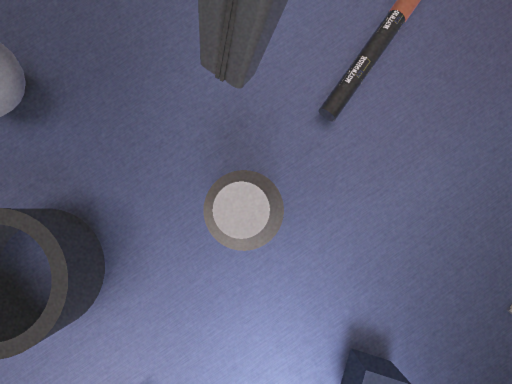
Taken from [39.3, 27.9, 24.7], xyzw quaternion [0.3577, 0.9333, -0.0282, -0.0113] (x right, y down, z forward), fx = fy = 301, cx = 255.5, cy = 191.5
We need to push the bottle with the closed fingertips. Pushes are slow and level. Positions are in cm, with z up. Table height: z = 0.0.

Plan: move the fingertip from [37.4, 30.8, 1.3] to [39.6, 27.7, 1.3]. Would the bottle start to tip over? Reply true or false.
false
